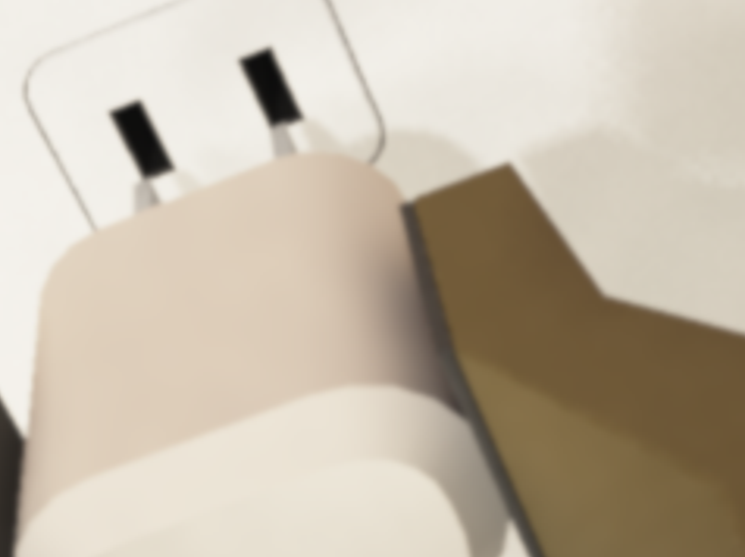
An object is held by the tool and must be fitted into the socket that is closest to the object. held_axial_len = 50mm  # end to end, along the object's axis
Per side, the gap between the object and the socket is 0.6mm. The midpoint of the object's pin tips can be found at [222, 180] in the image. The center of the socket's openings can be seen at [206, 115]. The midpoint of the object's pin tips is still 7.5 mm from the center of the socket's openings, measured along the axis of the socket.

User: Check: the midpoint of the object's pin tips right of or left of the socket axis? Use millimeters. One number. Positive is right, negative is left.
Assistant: 1.0
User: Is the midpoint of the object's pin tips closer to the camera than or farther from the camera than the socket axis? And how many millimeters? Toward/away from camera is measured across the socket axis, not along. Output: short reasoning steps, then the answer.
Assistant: Tip at [222, 180], socket at [206, 115]
Gap along the axis ≈ 7.5 mm
Pushed straight in, it lands at [219, 139]
Its miss has a component of 24.6 px farther from the camera
Scale that way ≈ 9.72 px/mm
Offset = 24.6 / 9.72 = 2.5 mm
Final answer: 2.5 mm farther
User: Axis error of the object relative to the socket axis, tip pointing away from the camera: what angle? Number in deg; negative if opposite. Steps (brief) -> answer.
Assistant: If it were straight, the object would be seen about 30° from end-on
It's seen about 29° from end-on
Its rear end leans 30 - 29 = 1° closer to the camera, so its tip points farther from the camera
Final answer: 1
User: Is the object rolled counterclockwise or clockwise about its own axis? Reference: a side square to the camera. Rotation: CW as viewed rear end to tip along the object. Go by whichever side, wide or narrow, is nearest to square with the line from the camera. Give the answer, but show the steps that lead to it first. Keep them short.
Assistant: Across its tip, its midline runs from [148, 210] to [298, 150]
Square to the camera, that would run from [141, 189] to [304, 172]
So it's rolled about 18° counterclockwise
Final answer: counterclockwise
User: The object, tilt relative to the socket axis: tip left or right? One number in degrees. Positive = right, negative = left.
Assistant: 0
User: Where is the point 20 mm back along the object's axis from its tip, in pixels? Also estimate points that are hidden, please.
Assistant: [235, 307]
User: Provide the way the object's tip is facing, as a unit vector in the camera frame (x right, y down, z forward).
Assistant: [-0.03, -0.41, 0.91]
